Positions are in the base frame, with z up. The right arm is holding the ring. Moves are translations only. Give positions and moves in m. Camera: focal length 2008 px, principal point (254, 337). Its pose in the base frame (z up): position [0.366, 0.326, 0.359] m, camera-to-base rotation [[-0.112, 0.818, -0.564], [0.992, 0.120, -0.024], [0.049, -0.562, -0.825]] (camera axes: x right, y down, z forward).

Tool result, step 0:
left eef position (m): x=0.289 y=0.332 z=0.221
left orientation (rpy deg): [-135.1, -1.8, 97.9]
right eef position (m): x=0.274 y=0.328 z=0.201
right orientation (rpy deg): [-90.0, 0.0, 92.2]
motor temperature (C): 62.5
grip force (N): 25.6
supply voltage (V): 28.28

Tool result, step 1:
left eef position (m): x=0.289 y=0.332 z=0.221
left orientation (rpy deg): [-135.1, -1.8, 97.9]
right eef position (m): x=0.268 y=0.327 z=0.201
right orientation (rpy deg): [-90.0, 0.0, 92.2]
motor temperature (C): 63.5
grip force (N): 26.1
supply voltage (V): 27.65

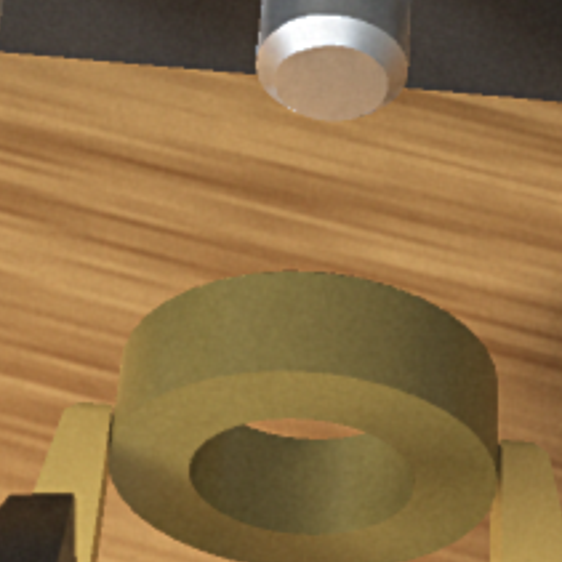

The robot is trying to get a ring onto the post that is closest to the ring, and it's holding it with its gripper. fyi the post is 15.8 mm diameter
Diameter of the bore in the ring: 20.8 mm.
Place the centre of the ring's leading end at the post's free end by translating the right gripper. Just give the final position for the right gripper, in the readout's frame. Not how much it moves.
x=0.233 y=0.326 z=0.204
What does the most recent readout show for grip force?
26.1 N
